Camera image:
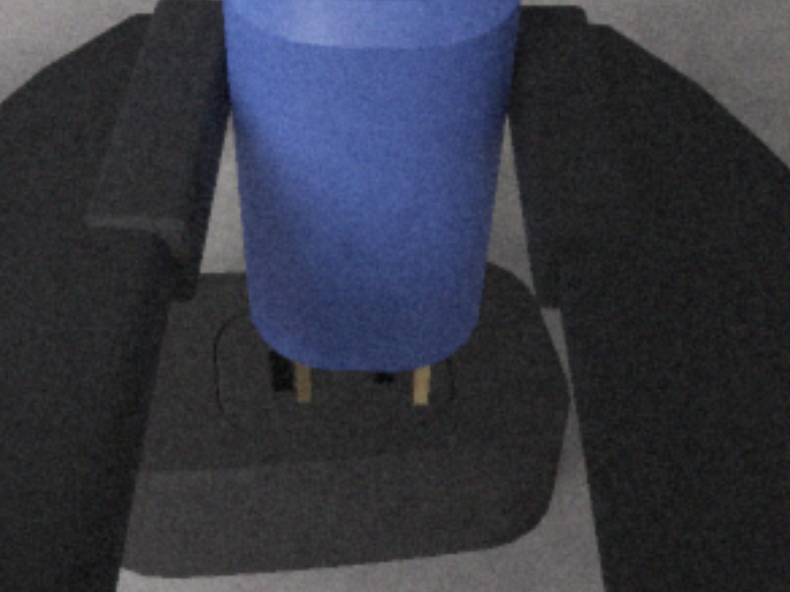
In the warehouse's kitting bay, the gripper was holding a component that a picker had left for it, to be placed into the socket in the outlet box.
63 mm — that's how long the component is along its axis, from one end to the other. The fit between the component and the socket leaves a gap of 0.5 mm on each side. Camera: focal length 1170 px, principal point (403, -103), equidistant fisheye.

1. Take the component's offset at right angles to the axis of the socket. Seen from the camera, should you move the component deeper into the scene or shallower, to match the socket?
Deeper
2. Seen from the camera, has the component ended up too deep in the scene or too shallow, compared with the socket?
Too shallow
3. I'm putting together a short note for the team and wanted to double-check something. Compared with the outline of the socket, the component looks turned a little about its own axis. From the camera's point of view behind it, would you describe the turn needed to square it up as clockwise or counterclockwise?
Counterclockwise
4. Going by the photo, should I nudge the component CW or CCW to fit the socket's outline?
Nudge it 9° CCW.
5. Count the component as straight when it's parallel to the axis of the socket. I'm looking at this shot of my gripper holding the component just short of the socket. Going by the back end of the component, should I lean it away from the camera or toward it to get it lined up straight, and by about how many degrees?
Away from the camera, 10°
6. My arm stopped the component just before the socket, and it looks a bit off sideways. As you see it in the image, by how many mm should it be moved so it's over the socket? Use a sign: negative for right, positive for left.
+3.6 mm
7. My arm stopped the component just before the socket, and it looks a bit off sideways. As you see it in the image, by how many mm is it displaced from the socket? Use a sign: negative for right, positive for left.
-3.6 mm
